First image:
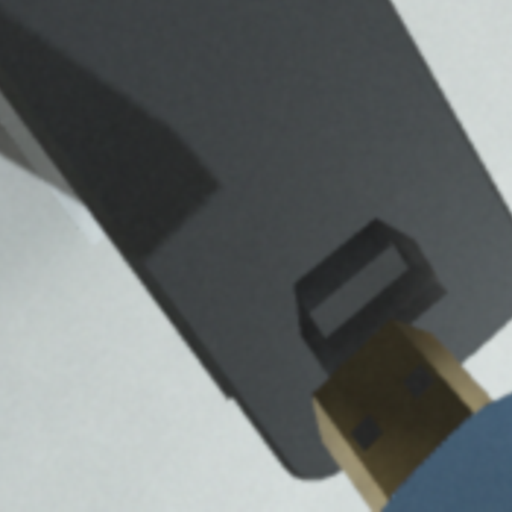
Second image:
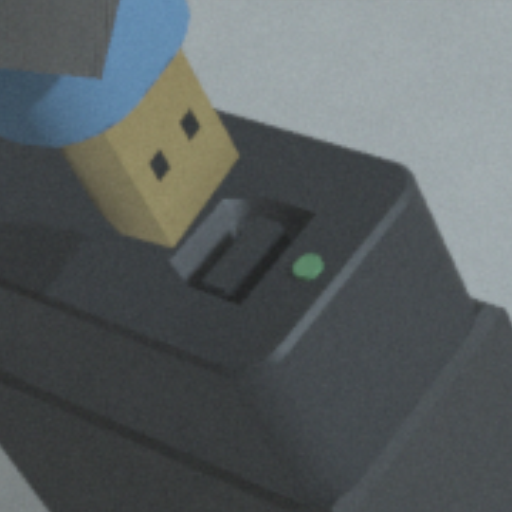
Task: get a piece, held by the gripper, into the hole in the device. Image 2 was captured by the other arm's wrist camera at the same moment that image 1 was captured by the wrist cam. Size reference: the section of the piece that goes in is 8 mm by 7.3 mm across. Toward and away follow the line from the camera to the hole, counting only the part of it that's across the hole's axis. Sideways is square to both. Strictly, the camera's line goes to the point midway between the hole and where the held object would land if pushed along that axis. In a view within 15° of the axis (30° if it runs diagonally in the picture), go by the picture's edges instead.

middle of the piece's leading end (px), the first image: (383, 391)
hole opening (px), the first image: (364, 295)
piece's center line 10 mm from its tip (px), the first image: (464, 492)
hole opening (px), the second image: (237, 244)
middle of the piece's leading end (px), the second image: (165, 192)
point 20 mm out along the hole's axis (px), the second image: (117, 32)
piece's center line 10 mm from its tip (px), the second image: (103, 88)
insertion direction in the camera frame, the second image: [0.29, 0.72, 0.63]
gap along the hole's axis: 8.2 mm
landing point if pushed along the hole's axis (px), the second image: (212, 274)
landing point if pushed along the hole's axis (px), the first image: (327, 329)
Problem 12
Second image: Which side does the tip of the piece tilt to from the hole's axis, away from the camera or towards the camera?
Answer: away
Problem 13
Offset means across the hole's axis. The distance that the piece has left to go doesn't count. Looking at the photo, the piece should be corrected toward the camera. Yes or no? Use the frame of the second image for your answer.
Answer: No
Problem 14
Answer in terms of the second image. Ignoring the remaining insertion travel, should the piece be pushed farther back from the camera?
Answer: Yes.
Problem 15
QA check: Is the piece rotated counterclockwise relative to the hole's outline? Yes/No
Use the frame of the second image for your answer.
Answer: Yes
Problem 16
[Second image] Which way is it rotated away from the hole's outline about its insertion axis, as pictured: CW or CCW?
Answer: CCW
